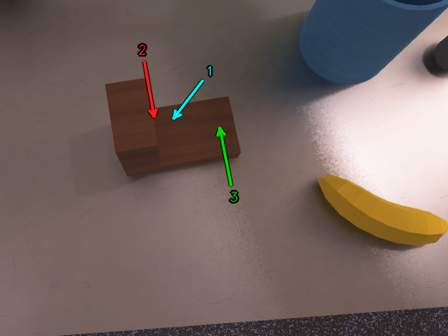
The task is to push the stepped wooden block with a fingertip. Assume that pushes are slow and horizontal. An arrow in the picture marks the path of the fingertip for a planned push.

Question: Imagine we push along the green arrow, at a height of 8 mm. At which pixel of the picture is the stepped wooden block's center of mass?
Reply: (157, 132)

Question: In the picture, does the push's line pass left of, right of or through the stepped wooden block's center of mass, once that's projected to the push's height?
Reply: Right of it

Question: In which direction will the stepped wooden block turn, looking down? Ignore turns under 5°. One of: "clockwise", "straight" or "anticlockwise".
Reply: anticlockwise
